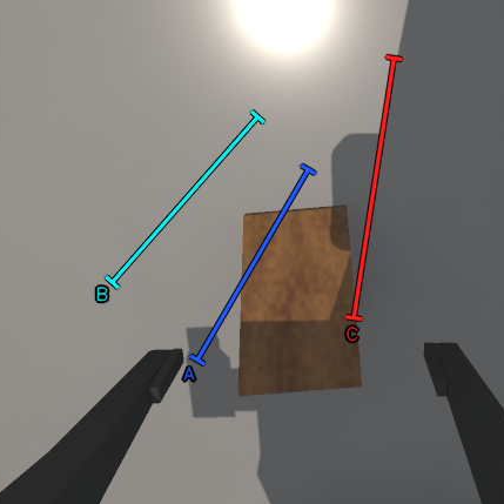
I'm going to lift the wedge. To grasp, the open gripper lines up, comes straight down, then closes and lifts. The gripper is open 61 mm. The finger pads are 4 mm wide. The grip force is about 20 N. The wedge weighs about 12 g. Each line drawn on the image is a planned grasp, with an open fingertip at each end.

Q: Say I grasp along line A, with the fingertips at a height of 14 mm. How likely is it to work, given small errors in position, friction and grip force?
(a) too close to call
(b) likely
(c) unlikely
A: c
